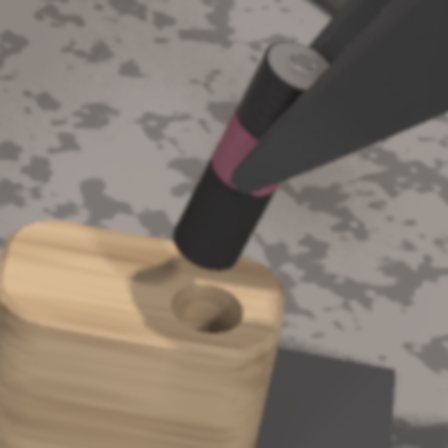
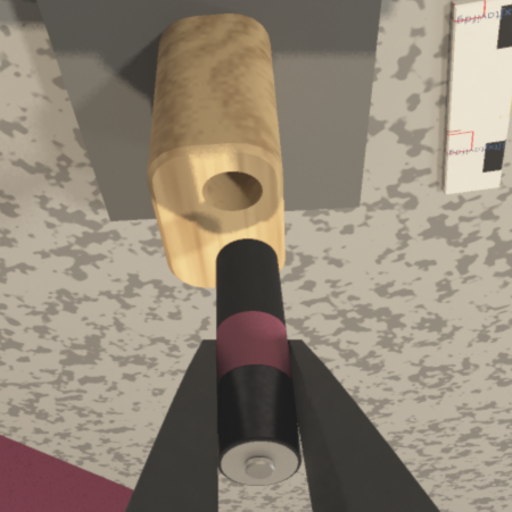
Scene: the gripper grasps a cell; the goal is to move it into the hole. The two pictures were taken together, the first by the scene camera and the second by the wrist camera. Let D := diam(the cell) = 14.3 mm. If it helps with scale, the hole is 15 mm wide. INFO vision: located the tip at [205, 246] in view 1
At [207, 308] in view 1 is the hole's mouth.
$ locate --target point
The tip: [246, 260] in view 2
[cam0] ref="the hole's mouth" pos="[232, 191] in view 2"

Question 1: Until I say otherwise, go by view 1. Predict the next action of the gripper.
Swing the cell's back end 12.6 deg left, pivoting on its tip. Shift the cell 2.9 mm right and 2.9 mm to the far side. Then guide it straight in.
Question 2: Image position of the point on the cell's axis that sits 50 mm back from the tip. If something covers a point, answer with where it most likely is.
[300, 66]
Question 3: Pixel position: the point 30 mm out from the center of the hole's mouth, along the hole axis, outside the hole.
[230, 197]
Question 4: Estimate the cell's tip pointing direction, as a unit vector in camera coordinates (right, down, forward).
[-0.27, 0.71, 0.65]
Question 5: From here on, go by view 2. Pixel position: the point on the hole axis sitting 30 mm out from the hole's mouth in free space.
[234, 297]
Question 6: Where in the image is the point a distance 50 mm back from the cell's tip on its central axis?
[259, 464]
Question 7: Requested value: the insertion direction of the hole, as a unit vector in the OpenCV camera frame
[0.00, -0.73, 0.68]
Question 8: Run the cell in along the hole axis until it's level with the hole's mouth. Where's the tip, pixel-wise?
[244, 199]
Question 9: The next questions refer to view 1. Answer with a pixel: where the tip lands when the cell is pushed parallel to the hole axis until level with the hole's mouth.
[191, 314]
